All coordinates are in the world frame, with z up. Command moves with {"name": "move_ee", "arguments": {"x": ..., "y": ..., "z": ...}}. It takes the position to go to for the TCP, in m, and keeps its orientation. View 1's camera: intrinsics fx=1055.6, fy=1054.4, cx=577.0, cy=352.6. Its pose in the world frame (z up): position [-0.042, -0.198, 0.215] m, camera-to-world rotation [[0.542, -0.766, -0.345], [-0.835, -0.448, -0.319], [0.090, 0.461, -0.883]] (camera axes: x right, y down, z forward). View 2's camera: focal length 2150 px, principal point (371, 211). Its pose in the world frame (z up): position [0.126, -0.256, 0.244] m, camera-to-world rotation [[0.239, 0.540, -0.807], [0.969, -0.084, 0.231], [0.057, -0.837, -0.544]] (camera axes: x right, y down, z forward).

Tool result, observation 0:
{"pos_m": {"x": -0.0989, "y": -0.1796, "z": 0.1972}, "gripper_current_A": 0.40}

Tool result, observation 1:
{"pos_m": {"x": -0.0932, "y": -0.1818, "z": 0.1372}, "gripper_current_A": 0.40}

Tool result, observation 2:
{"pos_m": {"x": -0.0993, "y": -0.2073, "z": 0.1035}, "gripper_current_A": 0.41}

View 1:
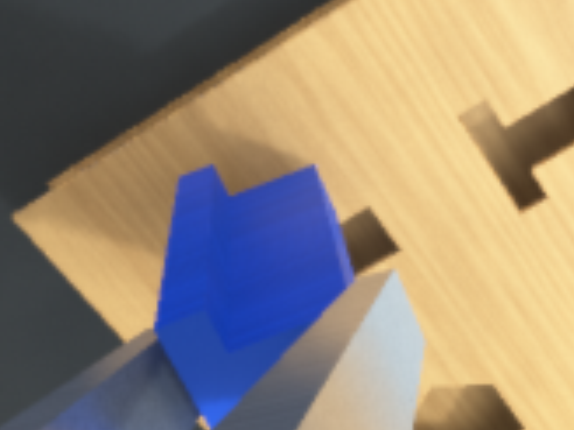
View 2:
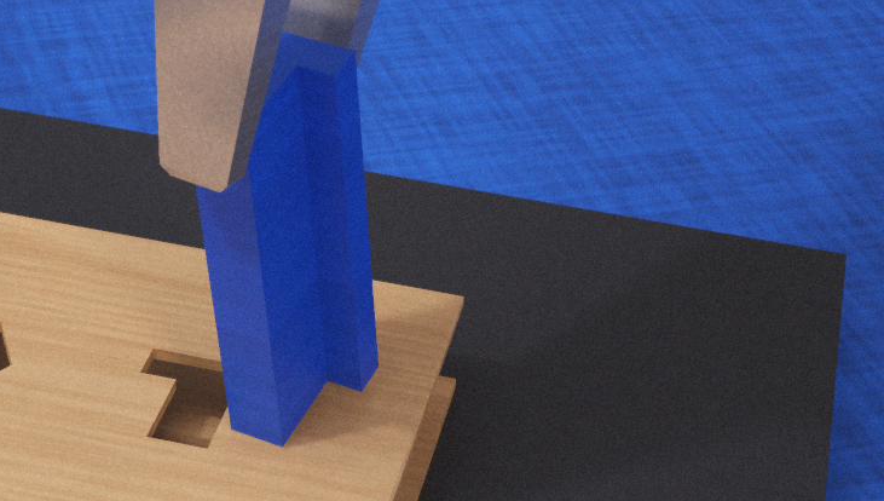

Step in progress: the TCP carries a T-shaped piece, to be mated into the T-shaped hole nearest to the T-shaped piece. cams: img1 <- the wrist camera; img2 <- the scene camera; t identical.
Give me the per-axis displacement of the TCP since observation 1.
{"x": -0.0061, "y": -0.0255, "z": -0.0337}
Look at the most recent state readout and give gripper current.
0.41 A
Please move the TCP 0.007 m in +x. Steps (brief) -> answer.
Now at {"x": -0.0993, "y": -0.2073, "z": 0.1035}
Move by {"x": 0.0070, "y": 0.0000, "z": 0.0000}
x: -0.0993 + 0.0070 = -0.0923
y: -0.2073 + 0.0000 = -0.2073
z: 0.1035 + 0.0000 = 0.1035
Answer: {"name": "move_ee", "arguments": {"x": -0.0923, "y": -0.2073, "z": 0.1035}}
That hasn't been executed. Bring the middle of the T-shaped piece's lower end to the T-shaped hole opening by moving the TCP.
{"name": "move_ee", "arguments": {"x": -0.1021, "y": -0.2197, "z": 0.1014}}
